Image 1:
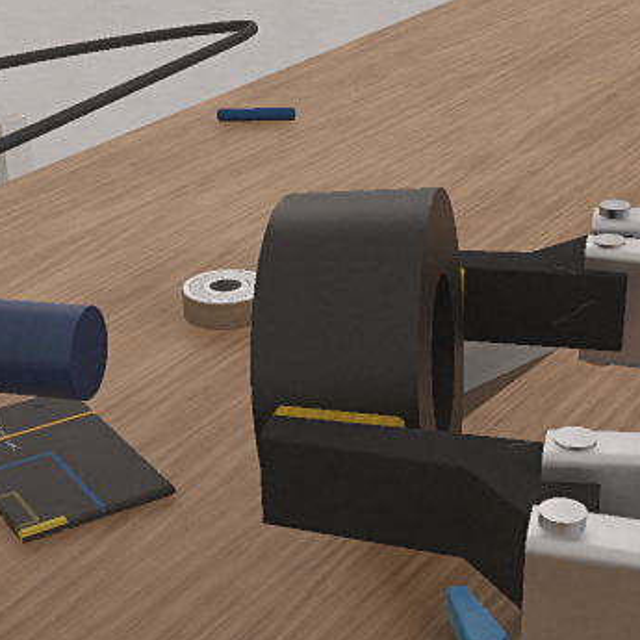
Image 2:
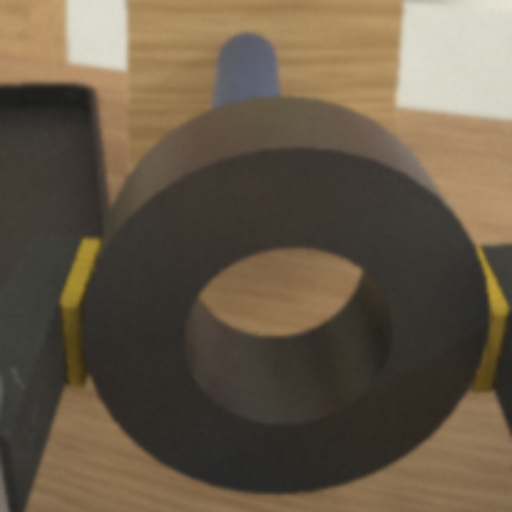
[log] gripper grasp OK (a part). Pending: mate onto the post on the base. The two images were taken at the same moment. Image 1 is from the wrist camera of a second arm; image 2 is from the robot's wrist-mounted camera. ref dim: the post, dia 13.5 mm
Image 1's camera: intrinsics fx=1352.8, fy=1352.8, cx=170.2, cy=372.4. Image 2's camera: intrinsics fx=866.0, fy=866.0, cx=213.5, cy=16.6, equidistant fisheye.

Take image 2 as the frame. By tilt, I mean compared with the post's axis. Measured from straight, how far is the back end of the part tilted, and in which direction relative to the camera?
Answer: 3.9°, toward the camera
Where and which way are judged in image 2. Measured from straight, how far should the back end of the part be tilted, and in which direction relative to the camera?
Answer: 3.9°, away from the camera
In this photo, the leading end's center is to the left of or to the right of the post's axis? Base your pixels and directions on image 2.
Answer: right
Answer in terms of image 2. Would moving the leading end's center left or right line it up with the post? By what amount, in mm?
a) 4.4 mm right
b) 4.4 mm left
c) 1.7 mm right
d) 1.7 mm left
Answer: b
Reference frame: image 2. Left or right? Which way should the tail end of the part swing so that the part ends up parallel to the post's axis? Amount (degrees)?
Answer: 2.5° left
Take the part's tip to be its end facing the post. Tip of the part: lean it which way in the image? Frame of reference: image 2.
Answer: Right
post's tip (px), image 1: (89, 353)
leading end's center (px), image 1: (293, 358)
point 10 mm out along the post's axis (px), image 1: (156, 359)
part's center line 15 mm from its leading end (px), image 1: (404, 358)
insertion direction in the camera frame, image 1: [-0.94, -0.08, 0.33]
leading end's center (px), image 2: (277, 261)
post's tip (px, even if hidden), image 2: (245, 170)
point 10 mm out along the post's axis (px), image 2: (244, 197)
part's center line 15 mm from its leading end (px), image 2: (286, 318)
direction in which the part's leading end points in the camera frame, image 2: [0.00, -0.17, 0.99]
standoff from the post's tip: 28.3 mm
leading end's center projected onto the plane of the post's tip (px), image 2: (272, 173)
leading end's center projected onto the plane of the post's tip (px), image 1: (101, 342)
